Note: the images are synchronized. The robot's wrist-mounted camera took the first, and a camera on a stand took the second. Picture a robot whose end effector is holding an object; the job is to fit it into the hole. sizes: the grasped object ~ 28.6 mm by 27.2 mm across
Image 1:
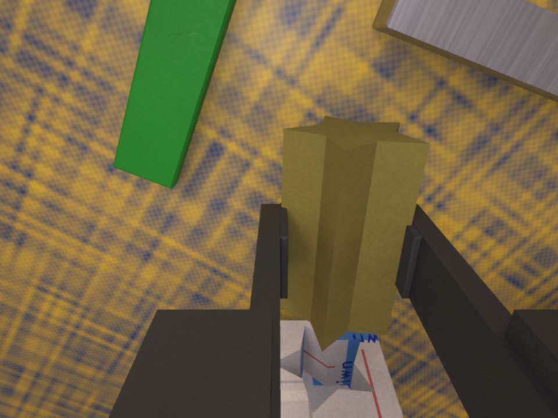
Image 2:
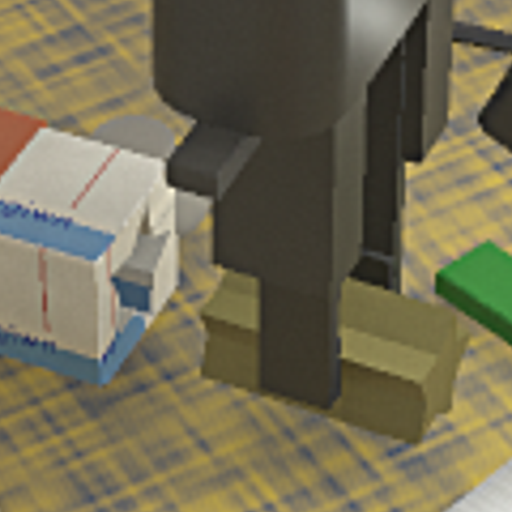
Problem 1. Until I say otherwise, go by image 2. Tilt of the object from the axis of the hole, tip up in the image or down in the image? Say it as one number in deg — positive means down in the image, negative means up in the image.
-1

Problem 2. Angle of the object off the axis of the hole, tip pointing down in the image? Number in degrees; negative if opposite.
-1
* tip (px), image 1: (333, 309)
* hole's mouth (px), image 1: (324, 363)
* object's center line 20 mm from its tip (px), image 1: (340, 247)
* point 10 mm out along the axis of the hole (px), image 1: (327, 339)
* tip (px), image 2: (225, 308)
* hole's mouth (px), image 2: (138, 275)
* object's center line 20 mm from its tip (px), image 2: (312, 336)
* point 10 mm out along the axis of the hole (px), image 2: (181, 288)
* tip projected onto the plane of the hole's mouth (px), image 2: (136, 282)
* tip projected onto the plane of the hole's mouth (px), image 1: (328, 360)
